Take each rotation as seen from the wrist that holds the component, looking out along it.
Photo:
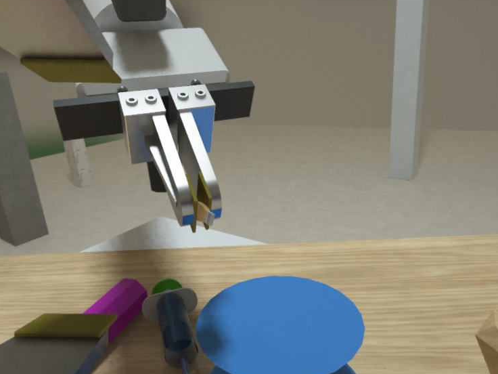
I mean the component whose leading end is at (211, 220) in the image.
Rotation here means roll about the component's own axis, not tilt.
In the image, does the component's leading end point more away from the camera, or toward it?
Toward
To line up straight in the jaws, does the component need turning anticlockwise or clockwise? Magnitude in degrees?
Clockwise, 22°
